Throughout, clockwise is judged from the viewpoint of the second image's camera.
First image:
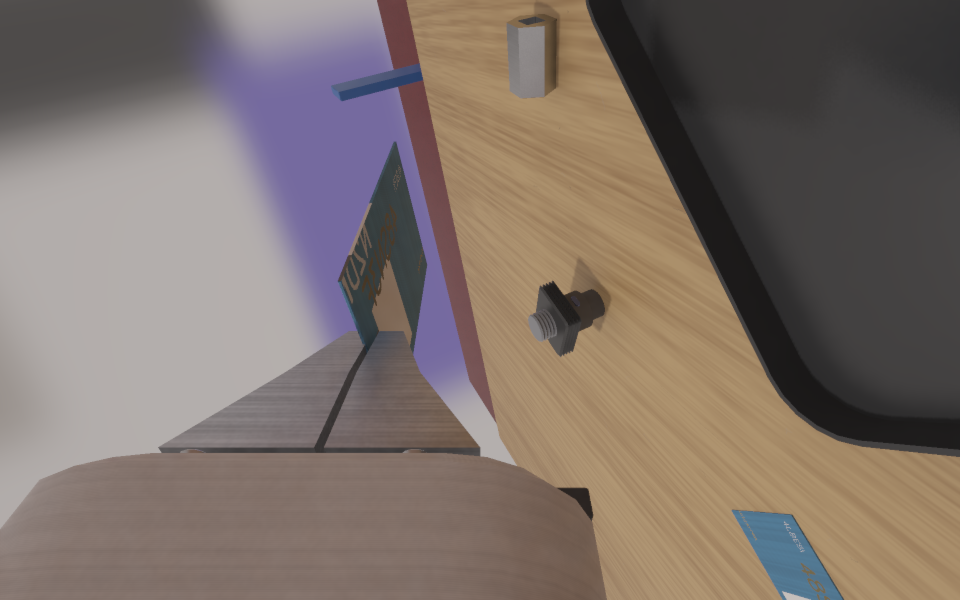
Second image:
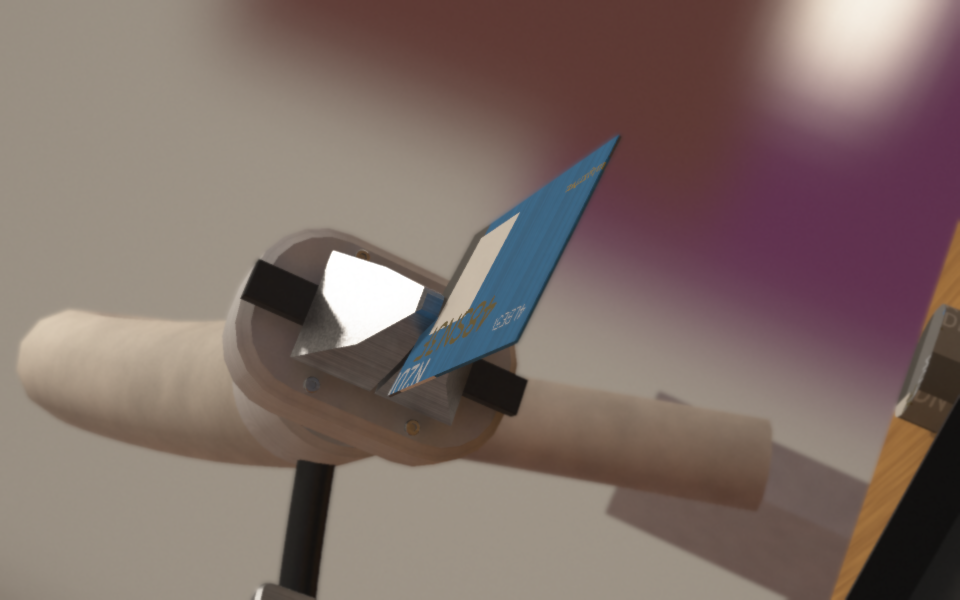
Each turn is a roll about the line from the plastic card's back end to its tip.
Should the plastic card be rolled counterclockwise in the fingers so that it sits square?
yes
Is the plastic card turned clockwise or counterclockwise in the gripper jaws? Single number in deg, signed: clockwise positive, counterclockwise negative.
8
